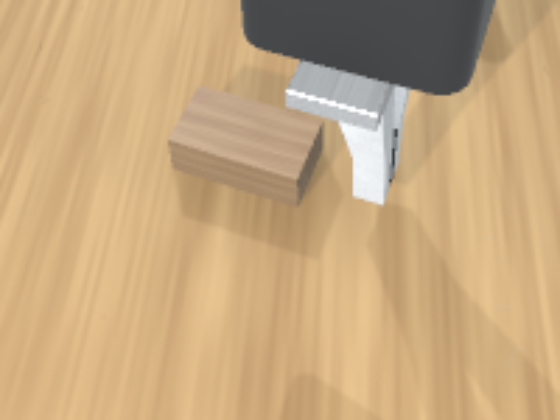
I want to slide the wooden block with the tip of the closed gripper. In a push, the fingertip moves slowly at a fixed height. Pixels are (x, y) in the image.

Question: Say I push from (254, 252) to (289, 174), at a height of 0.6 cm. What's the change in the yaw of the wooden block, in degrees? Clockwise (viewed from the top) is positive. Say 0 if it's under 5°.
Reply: -31
